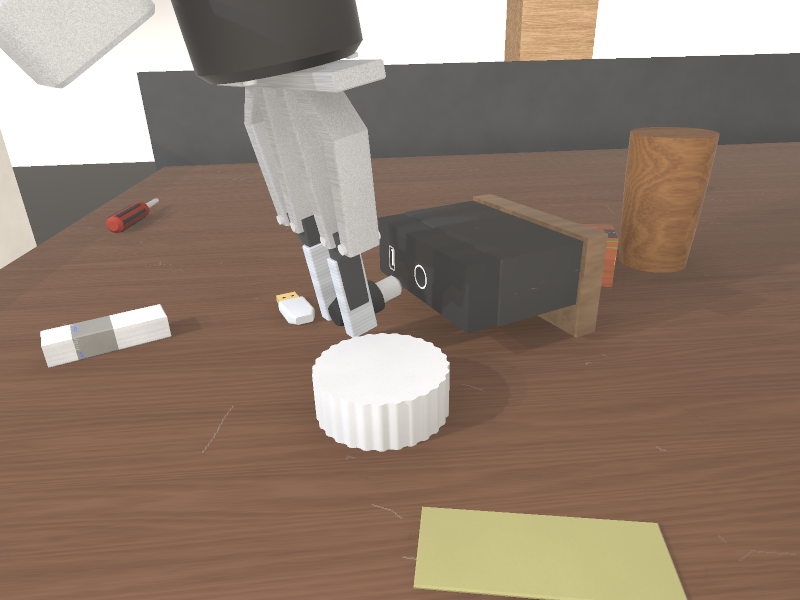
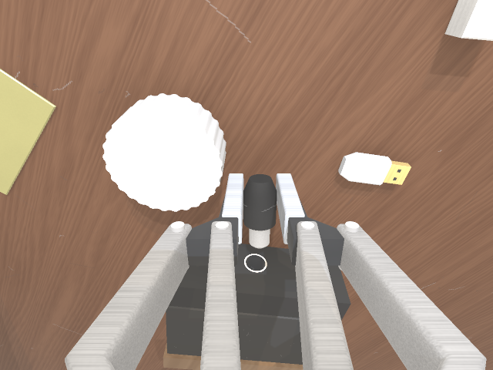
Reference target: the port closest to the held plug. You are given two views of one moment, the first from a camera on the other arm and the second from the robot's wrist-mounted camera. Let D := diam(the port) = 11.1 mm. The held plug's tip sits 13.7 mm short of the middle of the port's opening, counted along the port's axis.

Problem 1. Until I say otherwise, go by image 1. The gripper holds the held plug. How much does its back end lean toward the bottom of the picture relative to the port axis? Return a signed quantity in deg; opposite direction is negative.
13

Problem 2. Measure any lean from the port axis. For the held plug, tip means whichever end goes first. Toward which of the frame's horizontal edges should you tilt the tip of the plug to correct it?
Toward the bottom edge

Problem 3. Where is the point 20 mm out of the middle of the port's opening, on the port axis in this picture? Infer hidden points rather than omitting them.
(386, 284)

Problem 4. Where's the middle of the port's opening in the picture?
(420, 276)

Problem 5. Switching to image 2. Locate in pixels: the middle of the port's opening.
(255, 262)

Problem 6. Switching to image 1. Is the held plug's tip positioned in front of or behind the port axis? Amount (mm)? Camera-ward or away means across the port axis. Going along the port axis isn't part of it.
behind, 0.4 mm

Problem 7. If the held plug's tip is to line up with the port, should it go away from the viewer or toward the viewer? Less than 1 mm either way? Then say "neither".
neither

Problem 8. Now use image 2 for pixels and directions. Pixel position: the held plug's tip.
(259, 244)

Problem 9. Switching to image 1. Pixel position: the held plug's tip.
(397, 284)

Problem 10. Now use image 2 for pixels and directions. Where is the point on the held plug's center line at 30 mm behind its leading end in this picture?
(260, 193)

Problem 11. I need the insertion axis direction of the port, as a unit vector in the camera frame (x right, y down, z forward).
[-0.14, 0.82, 0.55]

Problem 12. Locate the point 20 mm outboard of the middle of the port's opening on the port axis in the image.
(261, 237)

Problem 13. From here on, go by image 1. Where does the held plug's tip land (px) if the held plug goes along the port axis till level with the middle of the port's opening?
(420, 278)

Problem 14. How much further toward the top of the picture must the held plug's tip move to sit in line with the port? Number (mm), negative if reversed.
1.1

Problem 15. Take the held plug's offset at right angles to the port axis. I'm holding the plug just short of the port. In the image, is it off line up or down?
down

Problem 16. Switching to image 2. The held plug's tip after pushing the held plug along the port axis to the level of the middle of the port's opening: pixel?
(255, 261)

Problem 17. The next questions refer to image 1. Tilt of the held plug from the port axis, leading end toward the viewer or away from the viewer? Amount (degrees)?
away, 3°

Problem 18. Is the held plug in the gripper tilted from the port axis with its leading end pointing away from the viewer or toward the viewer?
away
